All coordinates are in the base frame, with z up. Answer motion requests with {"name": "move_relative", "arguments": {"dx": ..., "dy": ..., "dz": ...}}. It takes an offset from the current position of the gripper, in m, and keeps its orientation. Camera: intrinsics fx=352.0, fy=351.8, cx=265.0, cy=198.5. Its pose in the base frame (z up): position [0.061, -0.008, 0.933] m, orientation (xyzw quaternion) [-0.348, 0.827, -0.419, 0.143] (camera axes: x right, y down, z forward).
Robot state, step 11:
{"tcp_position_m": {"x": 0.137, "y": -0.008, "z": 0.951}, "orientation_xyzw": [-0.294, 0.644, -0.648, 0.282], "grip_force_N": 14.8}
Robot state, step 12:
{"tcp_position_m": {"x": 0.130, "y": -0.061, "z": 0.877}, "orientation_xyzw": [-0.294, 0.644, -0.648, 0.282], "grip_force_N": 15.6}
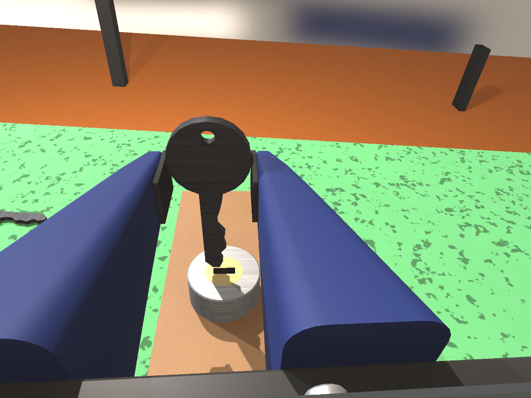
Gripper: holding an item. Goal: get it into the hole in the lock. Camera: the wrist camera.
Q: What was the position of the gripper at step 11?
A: {"x": 0.137, "y": -0.008, "z": 0.951}
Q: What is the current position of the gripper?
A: {"x": 0.130, "y": -0.061, "z": 0.877}
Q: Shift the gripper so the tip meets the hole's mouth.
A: {"name": "move_relative", "arguments": {"dx": -0.002, "dy": -0.002, "dz": -0.003}}
